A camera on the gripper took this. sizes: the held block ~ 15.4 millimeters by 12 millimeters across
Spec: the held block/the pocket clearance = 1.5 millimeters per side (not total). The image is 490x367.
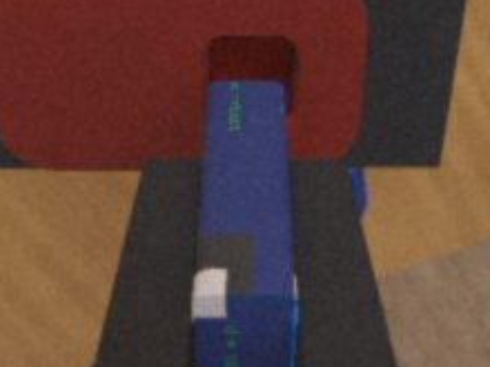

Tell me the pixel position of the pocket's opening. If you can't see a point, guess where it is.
[251, 82]
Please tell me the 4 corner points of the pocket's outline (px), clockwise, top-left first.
[205, 38], [297, 38], [294, 123], [208, 123]
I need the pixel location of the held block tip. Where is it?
[245, 118]
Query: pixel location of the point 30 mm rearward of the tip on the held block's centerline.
[245, 291]
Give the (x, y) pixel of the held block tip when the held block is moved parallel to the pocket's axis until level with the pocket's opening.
[244, 86]
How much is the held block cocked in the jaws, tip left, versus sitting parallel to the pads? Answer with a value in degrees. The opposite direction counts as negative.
0
